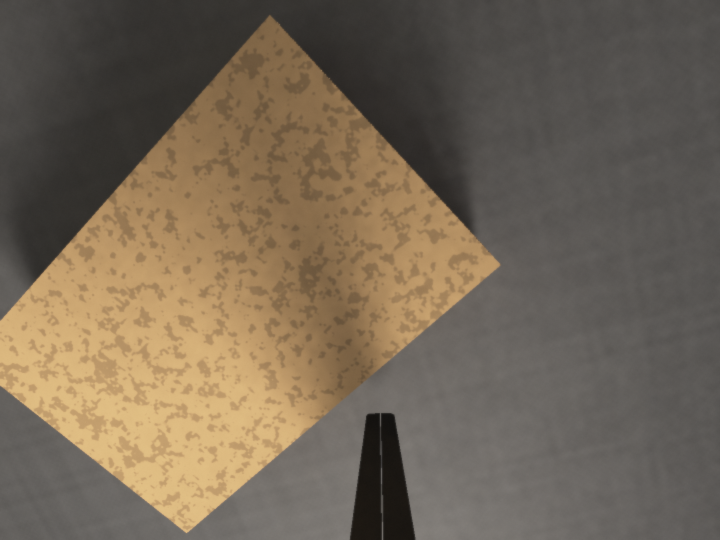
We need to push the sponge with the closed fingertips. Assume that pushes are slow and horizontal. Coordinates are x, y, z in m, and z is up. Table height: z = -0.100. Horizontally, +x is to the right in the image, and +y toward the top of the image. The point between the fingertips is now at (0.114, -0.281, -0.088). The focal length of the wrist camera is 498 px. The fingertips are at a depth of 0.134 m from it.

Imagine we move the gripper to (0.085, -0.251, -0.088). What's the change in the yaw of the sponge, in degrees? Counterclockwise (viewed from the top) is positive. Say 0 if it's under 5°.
0

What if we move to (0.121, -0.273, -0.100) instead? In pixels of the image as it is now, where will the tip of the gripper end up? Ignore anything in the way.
(404, 374)

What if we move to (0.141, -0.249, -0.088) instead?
(490, 311)
